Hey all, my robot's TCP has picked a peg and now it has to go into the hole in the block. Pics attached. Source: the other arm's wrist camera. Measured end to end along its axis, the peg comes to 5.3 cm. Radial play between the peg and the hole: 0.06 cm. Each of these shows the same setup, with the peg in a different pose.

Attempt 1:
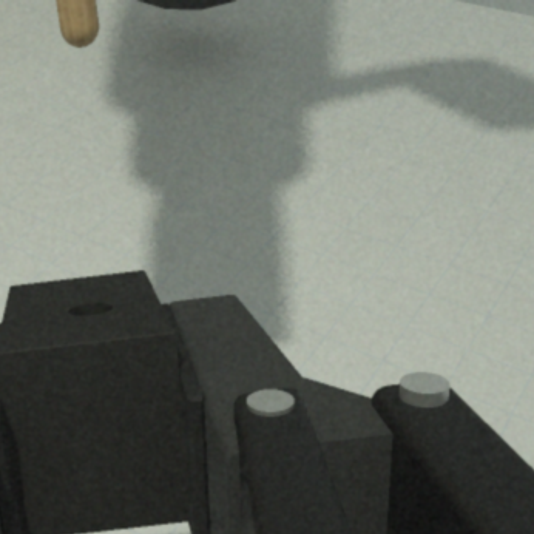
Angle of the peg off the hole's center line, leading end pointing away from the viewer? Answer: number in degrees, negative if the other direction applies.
3

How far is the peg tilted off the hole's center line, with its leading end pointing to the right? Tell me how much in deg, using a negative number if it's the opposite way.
2

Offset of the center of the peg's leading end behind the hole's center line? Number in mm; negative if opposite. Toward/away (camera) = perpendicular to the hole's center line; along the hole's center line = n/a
0.4

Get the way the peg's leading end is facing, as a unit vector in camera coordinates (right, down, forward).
[0.15, 0.92, 0.37]

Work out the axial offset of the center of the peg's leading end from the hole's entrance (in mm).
31.4 mm

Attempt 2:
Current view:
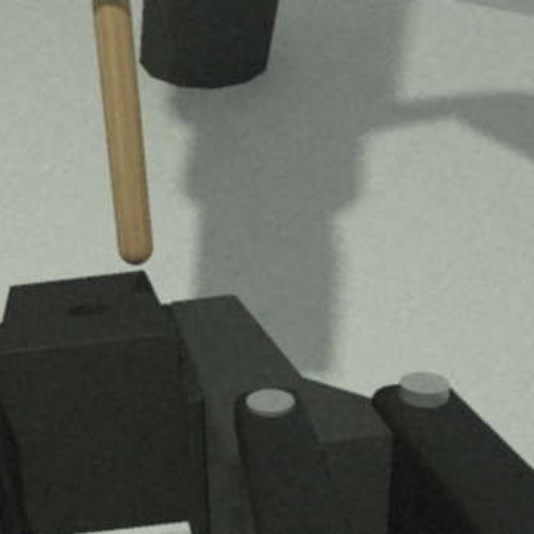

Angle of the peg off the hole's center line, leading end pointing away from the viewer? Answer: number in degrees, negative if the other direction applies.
-2

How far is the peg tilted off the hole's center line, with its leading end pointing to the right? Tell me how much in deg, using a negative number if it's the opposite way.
0

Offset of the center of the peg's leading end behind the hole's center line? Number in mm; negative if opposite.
2.8

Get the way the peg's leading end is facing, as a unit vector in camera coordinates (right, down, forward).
[0.12, 0.95, 0.29]

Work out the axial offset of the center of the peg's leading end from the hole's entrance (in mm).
4.5 mm

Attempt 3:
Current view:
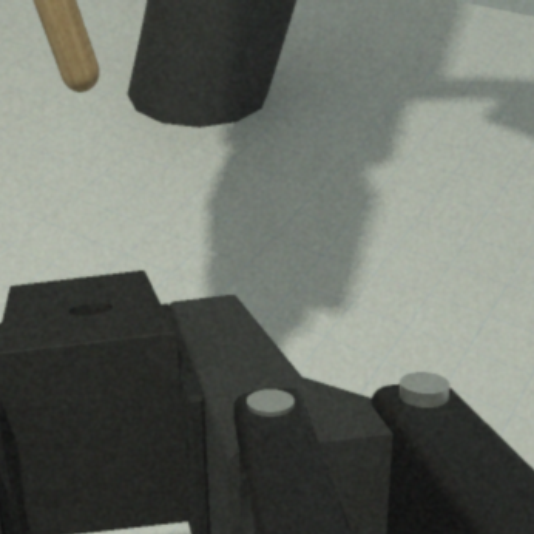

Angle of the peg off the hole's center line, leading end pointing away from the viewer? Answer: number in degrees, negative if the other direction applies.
10

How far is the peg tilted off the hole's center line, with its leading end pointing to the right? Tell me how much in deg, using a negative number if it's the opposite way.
14

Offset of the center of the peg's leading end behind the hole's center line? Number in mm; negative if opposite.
-0.2

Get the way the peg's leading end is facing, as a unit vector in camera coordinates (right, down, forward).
[0.35, 0.82, 0.45]

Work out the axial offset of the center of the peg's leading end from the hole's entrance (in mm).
26.6 mm

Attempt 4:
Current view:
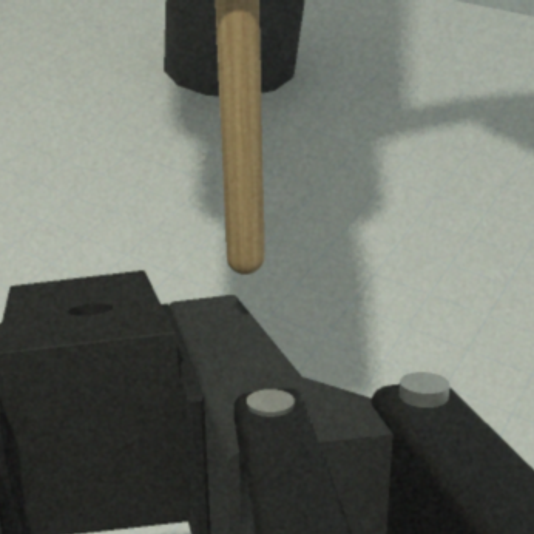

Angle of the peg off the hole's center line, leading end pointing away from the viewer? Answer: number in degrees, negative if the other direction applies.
5

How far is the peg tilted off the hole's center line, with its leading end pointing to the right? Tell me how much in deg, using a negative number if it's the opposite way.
0

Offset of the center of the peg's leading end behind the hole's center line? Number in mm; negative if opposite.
-2.8

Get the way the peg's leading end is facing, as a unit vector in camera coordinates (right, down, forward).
[0.11, 0.91, 0.39]

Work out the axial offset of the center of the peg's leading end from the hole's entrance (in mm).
3.4 mm

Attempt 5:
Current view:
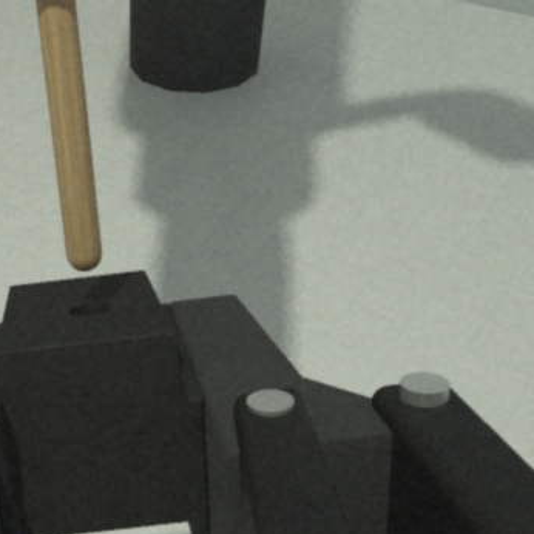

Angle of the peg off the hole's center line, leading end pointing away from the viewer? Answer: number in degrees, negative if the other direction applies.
0

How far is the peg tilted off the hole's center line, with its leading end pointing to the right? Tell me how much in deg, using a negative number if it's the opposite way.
0

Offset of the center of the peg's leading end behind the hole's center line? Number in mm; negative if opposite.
0.0

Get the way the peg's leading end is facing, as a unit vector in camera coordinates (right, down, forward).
[0.11, 0.94, 0.32]

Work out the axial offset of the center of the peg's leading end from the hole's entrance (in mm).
5.0 mm

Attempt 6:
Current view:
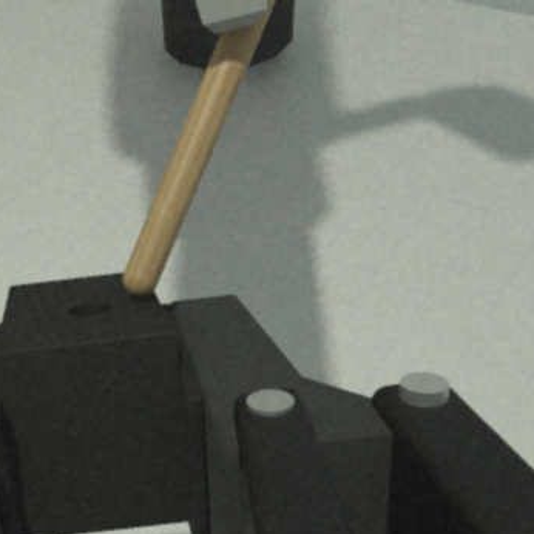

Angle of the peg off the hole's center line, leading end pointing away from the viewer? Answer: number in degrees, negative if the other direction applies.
-12

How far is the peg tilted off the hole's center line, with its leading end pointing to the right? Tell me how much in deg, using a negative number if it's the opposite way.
-28

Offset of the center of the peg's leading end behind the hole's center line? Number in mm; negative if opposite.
0.0

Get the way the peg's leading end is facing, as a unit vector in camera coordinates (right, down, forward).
[-0.37, 0.92, 0.12]

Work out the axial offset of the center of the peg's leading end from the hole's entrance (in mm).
1.3 mm

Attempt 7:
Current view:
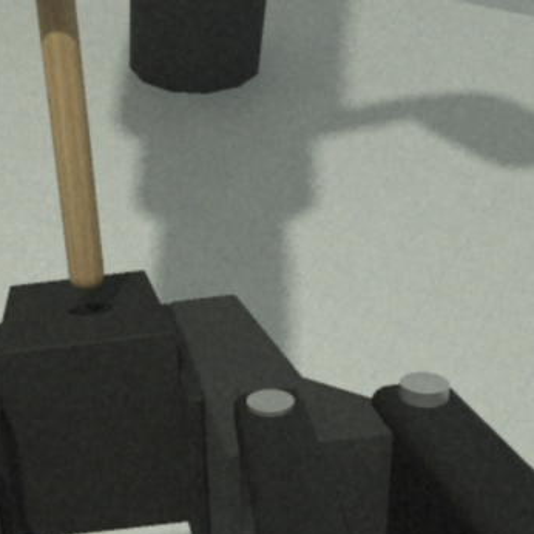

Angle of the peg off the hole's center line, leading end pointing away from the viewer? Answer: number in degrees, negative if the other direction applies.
0

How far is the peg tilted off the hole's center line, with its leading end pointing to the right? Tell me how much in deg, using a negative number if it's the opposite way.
0

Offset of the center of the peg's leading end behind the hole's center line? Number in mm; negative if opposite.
0.3

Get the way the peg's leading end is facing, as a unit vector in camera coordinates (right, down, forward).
[0.11, 0.94, 0.32]

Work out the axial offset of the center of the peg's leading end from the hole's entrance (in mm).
2.4 mm

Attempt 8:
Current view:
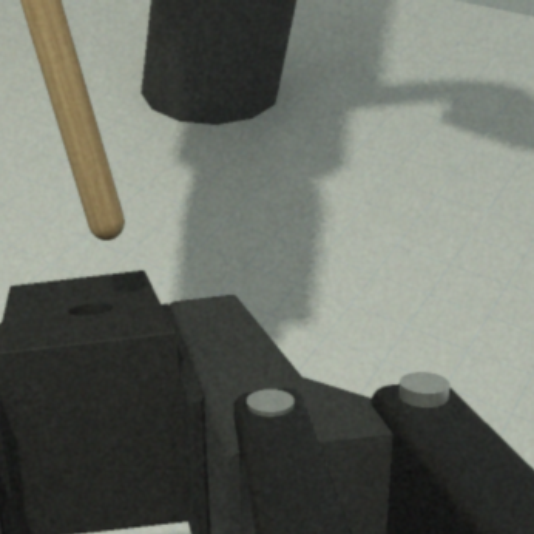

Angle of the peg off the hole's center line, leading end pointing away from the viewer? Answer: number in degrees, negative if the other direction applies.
-3

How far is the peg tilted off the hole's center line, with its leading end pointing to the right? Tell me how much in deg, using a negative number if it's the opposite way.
11

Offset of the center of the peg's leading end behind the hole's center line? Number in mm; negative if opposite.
-1.0

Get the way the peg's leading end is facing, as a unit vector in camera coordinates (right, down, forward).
[0.30, 0.92, 0.25]

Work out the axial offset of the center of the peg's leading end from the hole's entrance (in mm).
8.8 mm
